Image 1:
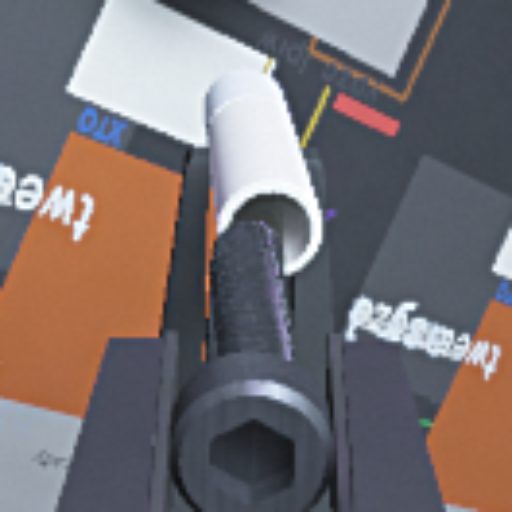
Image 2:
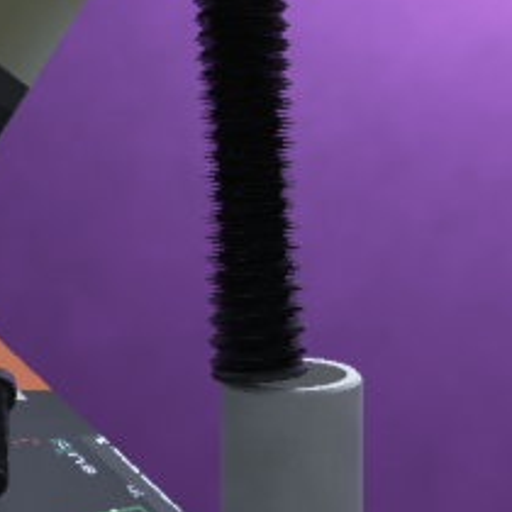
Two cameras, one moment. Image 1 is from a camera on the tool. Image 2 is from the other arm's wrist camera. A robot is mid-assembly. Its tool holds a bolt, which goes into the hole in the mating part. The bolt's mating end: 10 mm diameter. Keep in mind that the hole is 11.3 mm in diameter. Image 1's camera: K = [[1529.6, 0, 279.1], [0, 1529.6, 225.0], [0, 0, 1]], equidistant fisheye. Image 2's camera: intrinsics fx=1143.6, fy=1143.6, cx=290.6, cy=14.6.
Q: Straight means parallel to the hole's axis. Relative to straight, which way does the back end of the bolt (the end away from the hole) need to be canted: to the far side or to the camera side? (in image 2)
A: Camera side
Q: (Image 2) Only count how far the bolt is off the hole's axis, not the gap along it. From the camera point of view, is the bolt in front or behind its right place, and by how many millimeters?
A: In front, 3.1 mm
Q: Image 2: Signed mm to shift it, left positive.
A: -3.1 mm
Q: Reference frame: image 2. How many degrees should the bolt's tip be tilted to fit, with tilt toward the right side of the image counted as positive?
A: -3.2°
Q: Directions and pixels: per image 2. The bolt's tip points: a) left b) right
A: b
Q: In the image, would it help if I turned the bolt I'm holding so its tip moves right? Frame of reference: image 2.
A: No
